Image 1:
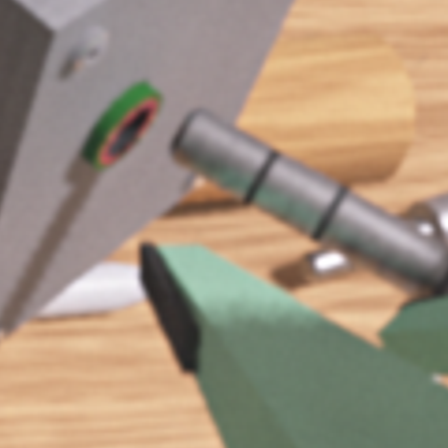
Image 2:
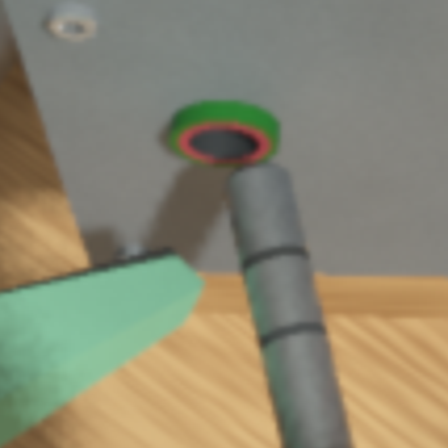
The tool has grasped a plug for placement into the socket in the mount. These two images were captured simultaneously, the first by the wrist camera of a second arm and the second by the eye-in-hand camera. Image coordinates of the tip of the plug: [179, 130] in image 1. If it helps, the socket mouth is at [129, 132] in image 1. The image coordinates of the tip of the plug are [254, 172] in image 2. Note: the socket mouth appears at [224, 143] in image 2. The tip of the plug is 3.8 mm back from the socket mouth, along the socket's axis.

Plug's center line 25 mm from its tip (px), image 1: [402, 255]
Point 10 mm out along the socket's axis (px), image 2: [220, 242]
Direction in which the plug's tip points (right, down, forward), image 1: [-0.84, -0.50, 0.23]
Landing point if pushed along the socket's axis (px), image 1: [152, 107]
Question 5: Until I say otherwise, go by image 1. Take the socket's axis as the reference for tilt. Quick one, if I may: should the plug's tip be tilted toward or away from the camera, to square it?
Away
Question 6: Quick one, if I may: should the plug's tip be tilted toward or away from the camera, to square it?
Away
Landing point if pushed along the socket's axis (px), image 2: [255, 135]
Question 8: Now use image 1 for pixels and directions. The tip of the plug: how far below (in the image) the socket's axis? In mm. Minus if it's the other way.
-3
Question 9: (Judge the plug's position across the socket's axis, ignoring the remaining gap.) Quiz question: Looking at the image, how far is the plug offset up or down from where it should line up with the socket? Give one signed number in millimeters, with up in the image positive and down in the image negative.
+3 mm
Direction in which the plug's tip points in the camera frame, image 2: [-0.22, -0.92, 0.32]
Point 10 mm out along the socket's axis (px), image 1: [202, 194]
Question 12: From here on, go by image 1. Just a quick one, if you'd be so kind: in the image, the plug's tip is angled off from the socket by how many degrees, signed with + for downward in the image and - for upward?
+10°
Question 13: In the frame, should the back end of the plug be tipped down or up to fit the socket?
down
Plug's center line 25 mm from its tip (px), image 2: [312, 425]
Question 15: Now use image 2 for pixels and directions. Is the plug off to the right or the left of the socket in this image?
The right
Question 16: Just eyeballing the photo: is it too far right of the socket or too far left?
It's too far right.
